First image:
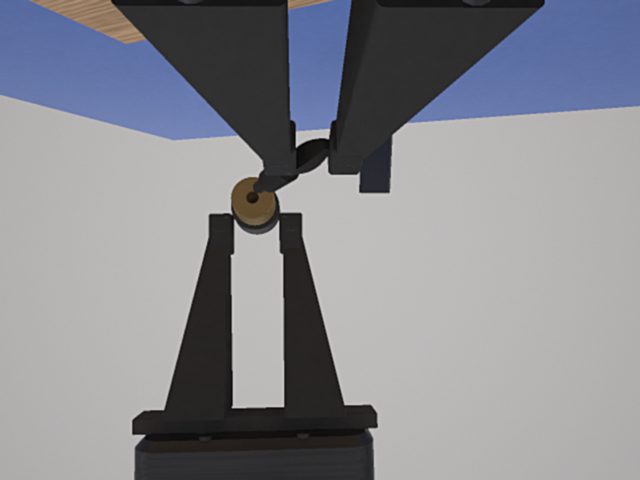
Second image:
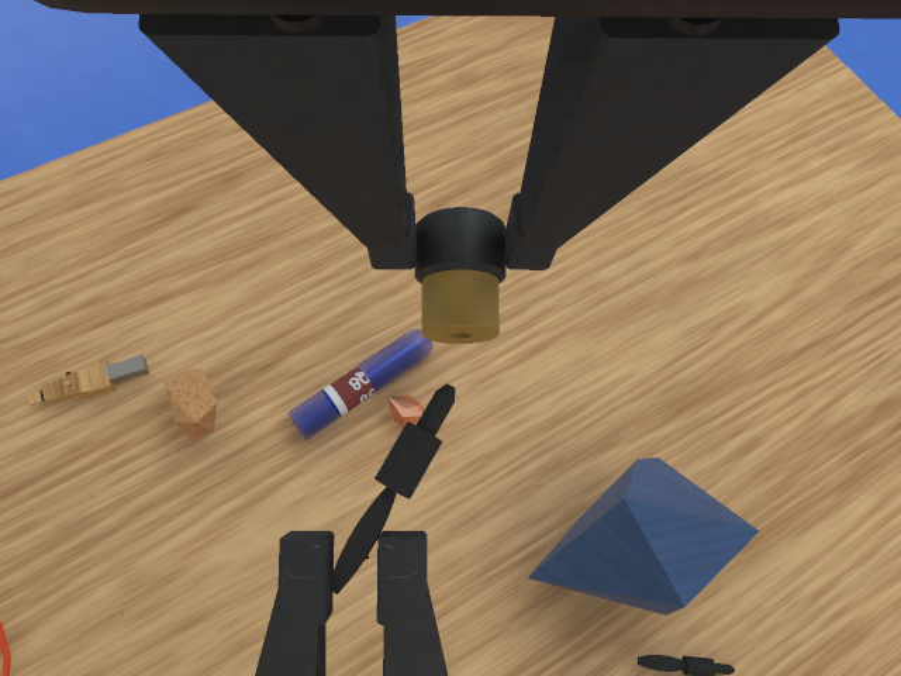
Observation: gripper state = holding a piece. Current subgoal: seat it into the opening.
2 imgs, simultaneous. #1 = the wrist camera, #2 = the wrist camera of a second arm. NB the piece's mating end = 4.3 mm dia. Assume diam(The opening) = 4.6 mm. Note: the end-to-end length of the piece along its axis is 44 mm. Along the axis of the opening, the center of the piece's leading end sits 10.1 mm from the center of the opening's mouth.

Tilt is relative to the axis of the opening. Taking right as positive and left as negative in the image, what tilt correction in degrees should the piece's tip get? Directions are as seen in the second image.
-30°
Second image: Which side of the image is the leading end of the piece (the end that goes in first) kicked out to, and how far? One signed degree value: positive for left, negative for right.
-30°
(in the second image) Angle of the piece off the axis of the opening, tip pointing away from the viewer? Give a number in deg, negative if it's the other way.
-1
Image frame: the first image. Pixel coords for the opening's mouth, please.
(252, 197)
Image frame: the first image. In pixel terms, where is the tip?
(255, 189)
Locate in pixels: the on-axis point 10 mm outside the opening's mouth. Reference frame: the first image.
(249, 189)
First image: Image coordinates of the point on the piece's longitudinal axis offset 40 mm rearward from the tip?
(319, 149)
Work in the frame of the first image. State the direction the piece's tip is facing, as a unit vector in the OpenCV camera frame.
[-0.53, 0.18, 0.83]
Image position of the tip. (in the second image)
(451, 386)
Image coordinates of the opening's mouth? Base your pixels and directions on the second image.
(460, 335)
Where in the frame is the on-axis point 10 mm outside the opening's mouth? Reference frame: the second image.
(461, 385)
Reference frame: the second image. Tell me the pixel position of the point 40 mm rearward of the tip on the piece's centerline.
(345, 570)
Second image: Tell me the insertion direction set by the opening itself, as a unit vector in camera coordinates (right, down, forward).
[0.00, -0.98, 0.22]
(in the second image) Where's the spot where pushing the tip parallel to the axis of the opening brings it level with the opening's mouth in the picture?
(451, 335)
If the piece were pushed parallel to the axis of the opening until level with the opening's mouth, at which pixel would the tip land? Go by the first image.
(257, 197)
